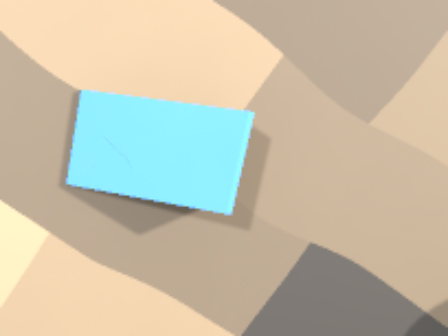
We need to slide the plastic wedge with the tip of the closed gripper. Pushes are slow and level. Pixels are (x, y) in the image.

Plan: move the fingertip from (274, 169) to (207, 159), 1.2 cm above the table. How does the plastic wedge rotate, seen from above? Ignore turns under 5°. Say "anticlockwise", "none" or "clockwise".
none
